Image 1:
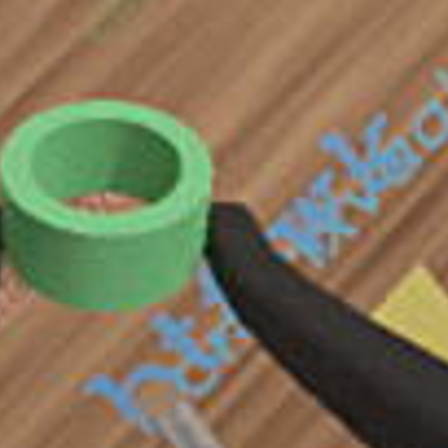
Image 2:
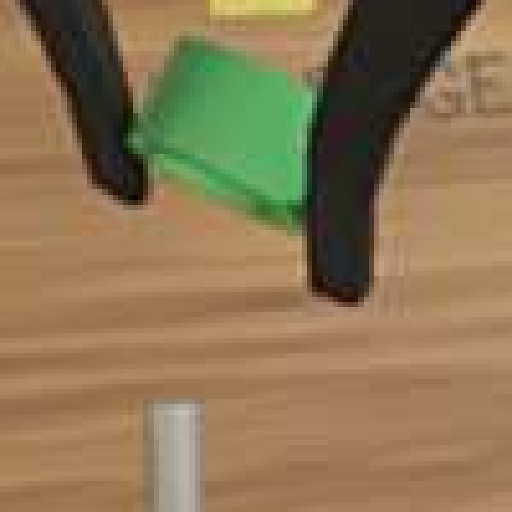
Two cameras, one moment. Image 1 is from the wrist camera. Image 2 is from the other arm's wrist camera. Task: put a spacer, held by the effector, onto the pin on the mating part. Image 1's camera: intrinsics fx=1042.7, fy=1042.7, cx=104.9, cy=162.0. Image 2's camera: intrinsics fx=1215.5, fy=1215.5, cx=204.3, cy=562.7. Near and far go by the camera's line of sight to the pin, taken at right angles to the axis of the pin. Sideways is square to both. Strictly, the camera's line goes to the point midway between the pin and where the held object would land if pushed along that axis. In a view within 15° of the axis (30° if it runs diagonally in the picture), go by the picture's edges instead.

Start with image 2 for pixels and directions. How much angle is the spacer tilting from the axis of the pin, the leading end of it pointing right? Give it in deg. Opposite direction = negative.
-27

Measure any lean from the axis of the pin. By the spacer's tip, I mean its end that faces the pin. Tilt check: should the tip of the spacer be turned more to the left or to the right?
right

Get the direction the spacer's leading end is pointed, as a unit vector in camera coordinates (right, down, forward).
[-0.44, 0.88, 0.16]

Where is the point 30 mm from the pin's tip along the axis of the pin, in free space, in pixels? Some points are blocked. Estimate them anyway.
[170, 144]

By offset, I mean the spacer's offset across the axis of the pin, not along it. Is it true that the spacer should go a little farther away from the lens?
No

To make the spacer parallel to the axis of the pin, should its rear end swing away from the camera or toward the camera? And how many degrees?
Away, 11°

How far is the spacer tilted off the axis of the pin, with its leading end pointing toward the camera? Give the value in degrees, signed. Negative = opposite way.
-11

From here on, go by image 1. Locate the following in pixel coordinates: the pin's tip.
[159, 399]

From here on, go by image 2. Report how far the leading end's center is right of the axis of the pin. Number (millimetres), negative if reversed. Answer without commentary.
5.8

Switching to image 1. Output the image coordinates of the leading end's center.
[103, 240]

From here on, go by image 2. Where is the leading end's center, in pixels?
[221, 191]

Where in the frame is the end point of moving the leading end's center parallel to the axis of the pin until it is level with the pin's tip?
[224, 411]

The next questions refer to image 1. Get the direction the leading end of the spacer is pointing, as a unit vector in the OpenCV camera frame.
[-0.03, 0.78, 0.63]

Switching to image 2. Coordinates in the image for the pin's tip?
[173, 408]

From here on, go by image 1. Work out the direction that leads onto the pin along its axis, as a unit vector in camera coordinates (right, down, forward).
[0.46, 0.70, 0.55]

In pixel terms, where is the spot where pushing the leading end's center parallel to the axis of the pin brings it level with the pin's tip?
[189, 363]

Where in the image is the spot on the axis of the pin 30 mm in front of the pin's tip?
[49, 252]

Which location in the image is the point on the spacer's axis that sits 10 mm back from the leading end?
[105, 176]

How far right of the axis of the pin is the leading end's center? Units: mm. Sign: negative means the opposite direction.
6.0

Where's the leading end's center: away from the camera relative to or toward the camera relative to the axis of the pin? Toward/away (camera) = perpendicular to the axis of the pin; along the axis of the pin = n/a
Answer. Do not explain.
Away

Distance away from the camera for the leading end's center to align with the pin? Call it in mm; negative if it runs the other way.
-2.0
